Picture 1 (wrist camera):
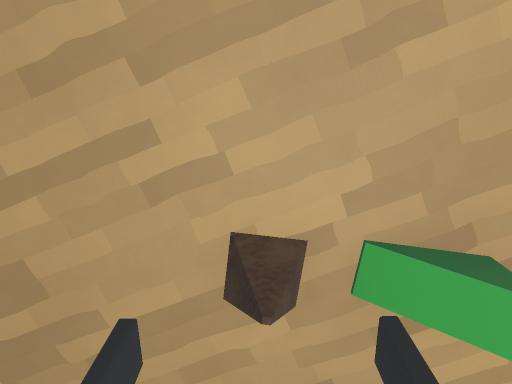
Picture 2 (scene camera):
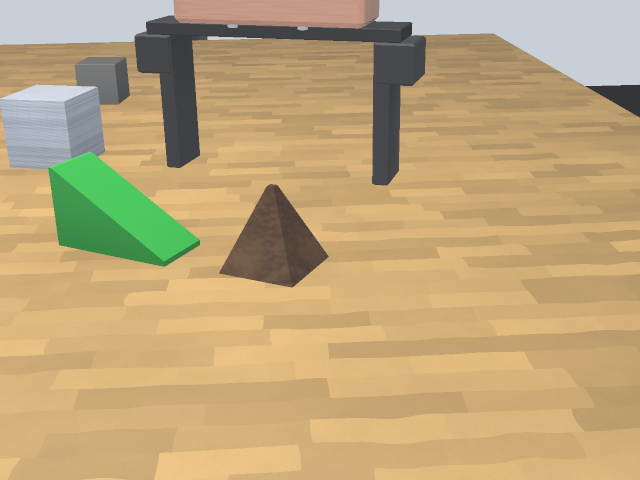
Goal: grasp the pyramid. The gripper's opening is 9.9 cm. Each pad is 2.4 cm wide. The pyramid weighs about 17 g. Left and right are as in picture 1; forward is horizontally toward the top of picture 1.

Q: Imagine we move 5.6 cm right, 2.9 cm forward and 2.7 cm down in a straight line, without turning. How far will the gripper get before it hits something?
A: About 5.5 cm
